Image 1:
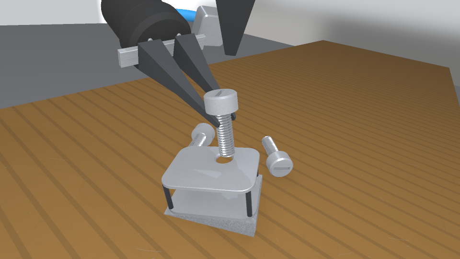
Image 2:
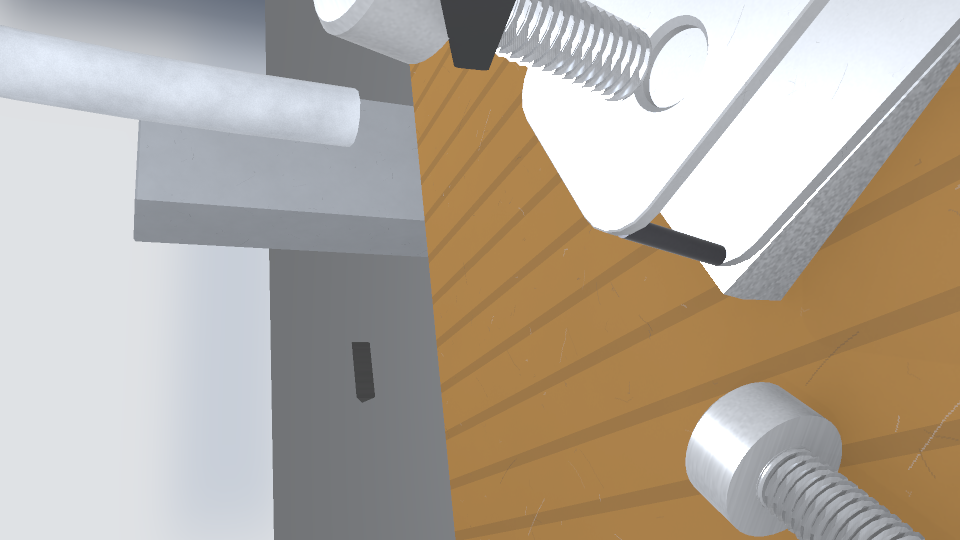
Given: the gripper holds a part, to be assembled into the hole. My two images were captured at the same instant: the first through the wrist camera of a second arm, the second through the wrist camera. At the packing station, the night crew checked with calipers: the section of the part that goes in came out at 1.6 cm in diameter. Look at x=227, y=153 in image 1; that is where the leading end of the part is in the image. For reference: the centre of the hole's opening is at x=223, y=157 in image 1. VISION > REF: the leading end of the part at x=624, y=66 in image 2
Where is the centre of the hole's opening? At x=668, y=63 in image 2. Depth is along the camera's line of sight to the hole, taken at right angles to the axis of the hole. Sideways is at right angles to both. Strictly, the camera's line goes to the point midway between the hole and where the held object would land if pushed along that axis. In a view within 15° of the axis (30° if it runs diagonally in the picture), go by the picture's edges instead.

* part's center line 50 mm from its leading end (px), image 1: x=221, y=106
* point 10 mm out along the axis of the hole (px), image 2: x=633, y=47
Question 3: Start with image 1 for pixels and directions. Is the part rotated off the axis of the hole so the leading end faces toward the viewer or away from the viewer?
toward
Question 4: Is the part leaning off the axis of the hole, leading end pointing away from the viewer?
no
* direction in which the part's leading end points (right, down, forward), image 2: [0.80, 0.17, 0.58]
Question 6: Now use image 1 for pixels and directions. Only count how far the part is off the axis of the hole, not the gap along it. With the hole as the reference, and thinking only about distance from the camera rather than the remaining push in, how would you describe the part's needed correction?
Further from the camera
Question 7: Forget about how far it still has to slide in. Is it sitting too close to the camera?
Yes
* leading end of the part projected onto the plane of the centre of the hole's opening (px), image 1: x=228, y=159
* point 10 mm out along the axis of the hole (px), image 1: x=223, y=149
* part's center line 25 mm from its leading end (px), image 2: x=532, y=22
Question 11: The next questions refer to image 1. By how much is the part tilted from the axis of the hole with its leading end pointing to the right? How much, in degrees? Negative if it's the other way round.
1
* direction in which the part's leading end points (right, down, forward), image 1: [0.10, 0.91, 0.40]
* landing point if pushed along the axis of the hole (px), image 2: x=648, y=77
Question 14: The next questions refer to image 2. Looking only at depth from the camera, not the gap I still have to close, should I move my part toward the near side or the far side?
Toward the near side.
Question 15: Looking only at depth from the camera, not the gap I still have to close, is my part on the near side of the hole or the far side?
It's on the far side.
